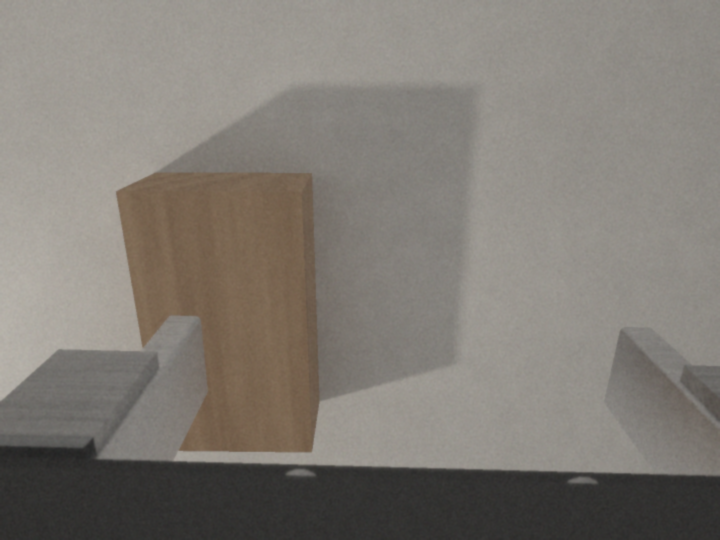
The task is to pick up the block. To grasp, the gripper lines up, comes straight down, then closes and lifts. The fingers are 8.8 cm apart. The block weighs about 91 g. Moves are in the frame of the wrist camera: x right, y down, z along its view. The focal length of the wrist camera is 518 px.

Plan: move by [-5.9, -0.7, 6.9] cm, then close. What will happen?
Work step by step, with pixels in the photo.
Open fingertips: [95, 304] and [345, 310]
Their height above the table: 1.3 cm
Way in: clear.
The fingers overlap it by 1.7 cm from their tips.
Width at the pads: 5.3 cm
Once gripped, the pads press on it head-on.
Weight: about 91 g
Center of mass: [234, 314], 0.2 cm horizontally from the middle of where it's gripped
The pads can hold that.
Answer: It's held firmly, and lifts cleanly.

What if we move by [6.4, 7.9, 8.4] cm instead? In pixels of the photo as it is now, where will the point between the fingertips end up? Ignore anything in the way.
[556, 530]

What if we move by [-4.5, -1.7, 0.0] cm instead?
[198, 284]
